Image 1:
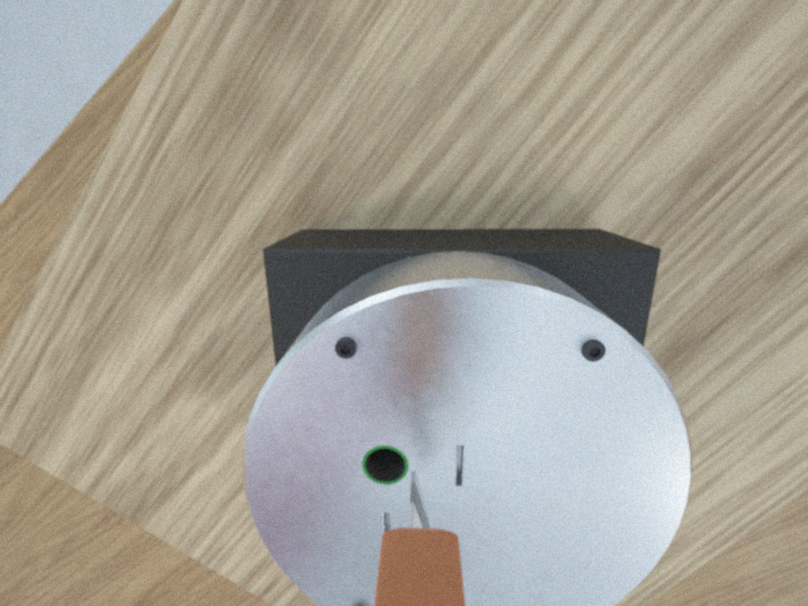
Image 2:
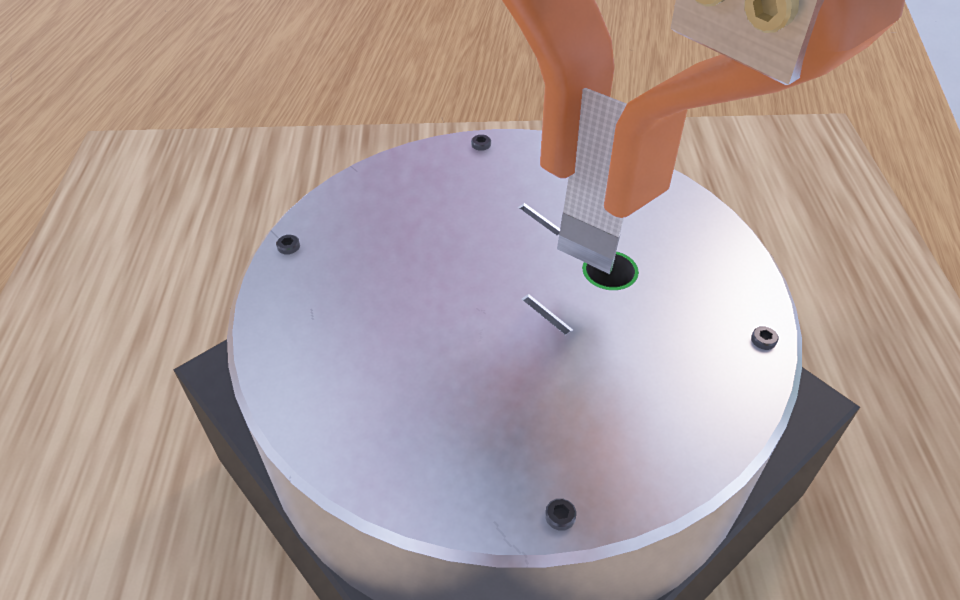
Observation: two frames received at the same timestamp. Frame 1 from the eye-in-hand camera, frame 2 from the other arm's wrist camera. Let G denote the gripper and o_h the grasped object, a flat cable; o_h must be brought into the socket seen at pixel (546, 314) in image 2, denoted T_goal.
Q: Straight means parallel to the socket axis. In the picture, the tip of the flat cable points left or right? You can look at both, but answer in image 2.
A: left

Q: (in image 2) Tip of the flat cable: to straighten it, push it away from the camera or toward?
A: Toward

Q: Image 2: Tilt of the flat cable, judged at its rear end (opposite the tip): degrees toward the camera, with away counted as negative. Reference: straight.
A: 2°

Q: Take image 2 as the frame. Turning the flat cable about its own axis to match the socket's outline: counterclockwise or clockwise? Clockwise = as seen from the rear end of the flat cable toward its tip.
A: Clockwise

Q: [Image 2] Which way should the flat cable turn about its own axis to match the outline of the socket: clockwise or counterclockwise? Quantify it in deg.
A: Clockwise, 16°

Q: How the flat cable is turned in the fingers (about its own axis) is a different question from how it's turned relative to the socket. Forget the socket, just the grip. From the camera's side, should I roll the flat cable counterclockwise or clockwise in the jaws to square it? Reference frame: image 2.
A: clockwise

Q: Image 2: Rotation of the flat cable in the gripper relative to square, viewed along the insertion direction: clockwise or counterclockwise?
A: Counterclockwise

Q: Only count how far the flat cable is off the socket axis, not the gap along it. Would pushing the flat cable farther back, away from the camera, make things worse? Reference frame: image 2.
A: Yes
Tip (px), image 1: (420,492)
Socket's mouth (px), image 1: (459,467)
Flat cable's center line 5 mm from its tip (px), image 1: (420,507)
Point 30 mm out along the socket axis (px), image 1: (473,577)
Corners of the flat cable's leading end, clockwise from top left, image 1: (411,471), (415,470), (429,512), (425,513)
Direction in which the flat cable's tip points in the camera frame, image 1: [0.04, -0.25, 0.97]
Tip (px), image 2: (583,259)
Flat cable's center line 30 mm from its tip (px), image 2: (607,138)
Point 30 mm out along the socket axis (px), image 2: (556,199)
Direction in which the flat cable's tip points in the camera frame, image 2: [-0.03, 0.64, 0.77]
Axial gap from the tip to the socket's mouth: 8.7 mm
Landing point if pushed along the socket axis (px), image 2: (579,289)
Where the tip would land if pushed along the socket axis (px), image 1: (420,467)
